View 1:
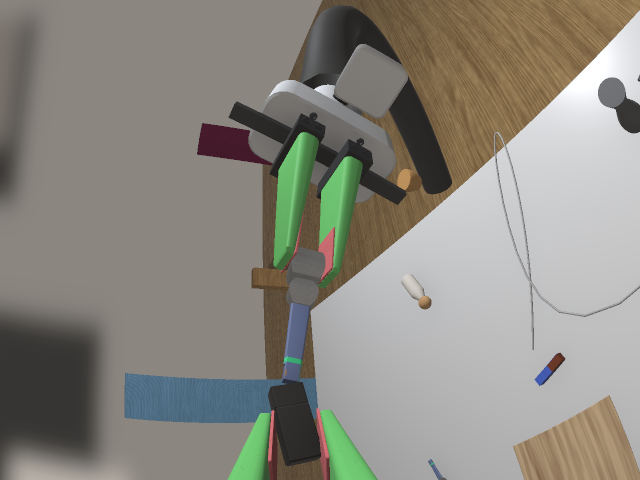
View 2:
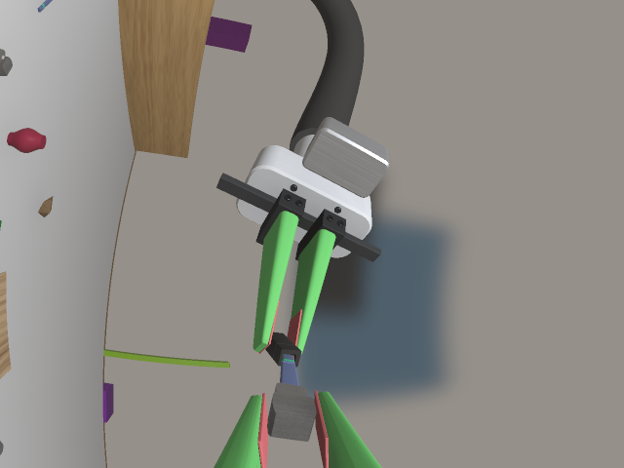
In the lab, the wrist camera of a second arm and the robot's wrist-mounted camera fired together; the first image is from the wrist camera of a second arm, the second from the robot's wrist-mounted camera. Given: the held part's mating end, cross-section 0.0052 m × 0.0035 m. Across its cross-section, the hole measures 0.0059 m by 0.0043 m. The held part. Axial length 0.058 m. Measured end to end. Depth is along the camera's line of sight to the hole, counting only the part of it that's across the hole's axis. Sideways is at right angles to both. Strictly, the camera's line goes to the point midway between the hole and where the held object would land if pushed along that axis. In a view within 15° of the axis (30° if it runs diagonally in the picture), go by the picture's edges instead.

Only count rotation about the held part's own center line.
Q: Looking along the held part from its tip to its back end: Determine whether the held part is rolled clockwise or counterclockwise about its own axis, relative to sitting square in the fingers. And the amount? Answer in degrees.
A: counterclockwise, 14 deg
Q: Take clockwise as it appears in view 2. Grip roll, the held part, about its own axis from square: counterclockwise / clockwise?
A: clockwise
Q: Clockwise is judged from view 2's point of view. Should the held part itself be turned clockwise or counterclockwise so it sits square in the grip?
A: counterclockwise
